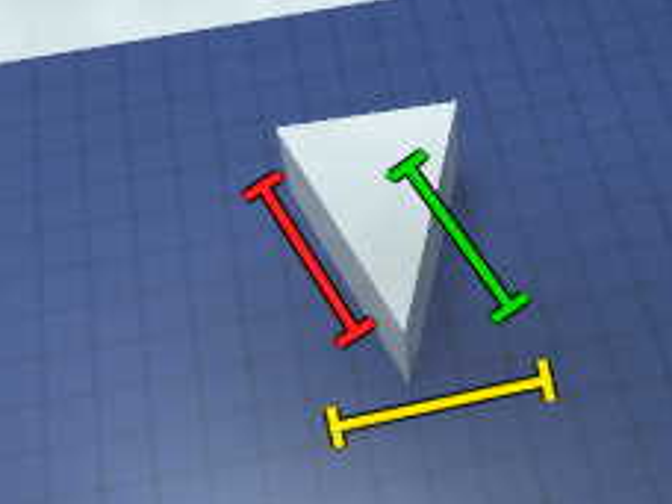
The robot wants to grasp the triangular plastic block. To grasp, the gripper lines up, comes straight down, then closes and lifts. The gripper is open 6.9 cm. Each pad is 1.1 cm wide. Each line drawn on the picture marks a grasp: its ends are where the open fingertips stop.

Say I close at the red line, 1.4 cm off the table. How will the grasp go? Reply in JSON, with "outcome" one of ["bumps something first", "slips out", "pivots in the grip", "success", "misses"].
{"outcome": "misses"}
